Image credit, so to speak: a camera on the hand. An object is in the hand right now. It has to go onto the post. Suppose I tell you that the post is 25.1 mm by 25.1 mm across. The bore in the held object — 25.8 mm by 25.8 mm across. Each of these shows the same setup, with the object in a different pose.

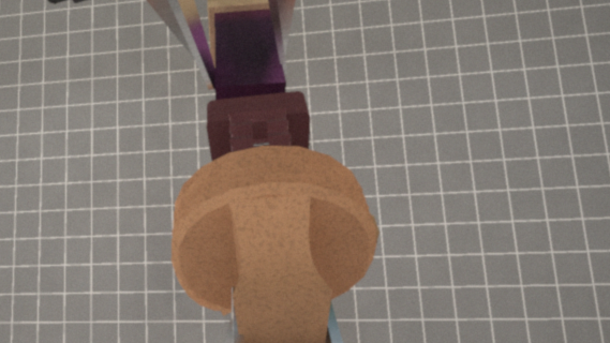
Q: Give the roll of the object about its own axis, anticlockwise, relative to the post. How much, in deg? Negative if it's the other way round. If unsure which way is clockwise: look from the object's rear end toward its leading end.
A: 3.4
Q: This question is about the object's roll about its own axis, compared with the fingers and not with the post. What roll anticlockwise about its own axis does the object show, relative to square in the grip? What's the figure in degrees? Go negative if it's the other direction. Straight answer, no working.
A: 5.7
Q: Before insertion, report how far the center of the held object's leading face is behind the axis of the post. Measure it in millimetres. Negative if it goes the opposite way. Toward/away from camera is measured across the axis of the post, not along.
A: 1.7
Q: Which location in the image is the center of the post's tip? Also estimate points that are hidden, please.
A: (250, 113)
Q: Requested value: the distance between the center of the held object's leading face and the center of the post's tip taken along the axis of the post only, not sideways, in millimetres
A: 10.4

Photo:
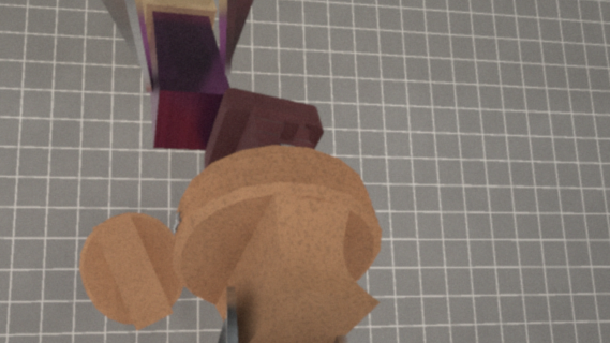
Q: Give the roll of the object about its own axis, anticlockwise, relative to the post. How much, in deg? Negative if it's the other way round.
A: -4.7
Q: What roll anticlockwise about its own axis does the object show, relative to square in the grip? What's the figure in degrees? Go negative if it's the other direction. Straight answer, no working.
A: -15.7
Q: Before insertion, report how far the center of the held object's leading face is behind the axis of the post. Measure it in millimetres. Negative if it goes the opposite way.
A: 9.0
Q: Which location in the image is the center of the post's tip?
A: (191, 122)
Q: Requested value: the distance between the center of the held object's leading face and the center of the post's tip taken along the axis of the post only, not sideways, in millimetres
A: 4.5
